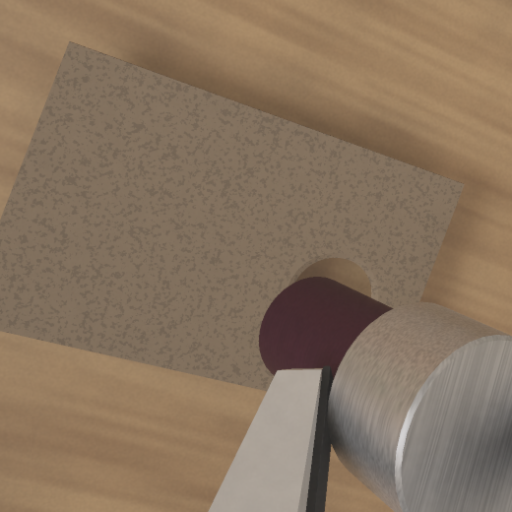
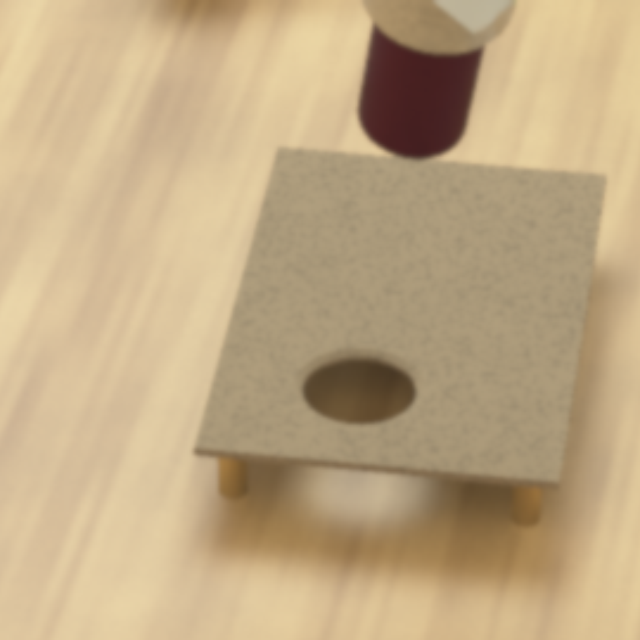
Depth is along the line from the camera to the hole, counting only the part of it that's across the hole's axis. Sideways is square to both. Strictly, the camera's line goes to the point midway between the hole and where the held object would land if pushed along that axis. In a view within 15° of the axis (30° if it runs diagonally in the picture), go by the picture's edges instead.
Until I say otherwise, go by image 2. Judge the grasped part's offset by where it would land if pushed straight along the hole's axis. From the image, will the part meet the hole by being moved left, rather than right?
Yes
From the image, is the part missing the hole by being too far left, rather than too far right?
No
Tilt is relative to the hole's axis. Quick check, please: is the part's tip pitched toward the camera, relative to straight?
No
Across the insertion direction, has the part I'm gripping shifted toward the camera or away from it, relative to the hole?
It has shifted away from the camera.
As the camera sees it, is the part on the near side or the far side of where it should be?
the far side
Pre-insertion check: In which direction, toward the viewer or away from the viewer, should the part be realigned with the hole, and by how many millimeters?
Toward the viewer, 14.1 mm
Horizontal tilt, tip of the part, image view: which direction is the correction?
Right
